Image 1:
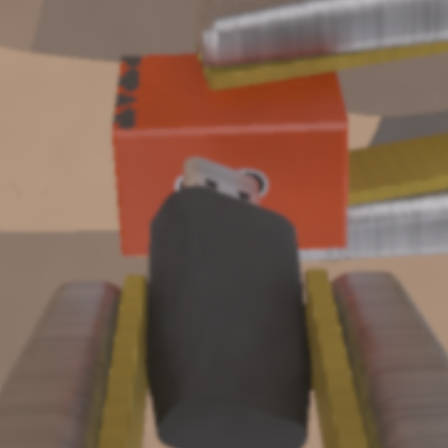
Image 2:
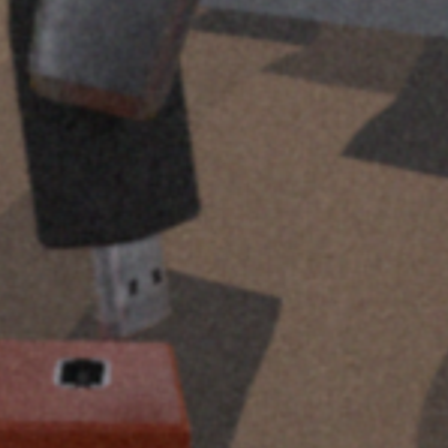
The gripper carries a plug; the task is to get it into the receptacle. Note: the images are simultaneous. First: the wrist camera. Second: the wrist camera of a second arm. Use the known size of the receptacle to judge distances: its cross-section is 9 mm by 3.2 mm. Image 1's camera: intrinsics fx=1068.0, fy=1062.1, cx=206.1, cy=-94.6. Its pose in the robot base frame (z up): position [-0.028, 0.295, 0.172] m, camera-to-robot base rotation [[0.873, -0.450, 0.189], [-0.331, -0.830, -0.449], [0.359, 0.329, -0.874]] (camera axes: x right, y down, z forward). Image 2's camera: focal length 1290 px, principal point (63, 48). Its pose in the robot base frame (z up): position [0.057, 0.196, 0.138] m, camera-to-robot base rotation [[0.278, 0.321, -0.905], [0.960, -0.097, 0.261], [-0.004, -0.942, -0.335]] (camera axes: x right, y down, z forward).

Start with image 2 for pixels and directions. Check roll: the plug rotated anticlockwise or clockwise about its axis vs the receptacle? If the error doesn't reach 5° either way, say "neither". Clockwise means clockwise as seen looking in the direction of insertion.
clockwise

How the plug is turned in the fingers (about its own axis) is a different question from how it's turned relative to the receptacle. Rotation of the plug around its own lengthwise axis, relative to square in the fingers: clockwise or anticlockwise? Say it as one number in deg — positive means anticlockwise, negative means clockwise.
-29

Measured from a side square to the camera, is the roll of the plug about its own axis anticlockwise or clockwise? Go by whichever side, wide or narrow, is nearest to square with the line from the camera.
clockwise

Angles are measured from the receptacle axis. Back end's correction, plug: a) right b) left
a

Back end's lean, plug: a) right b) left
b
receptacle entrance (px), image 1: (221, 185)
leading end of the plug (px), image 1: (220, 173)
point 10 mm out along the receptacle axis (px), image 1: (224, 249)
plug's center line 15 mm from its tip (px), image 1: (226, 294)
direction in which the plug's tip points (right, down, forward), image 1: [-0.02, -0.50, 0.86]
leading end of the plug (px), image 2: (136, 327)
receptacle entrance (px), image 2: (82, 372)
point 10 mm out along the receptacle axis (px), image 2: (83, 234)
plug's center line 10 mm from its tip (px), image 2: (117, 190)
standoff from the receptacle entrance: 3.3 mm
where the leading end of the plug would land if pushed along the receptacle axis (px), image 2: (136, 373)
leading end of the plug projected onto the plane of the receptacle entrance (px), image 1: (219, 154)
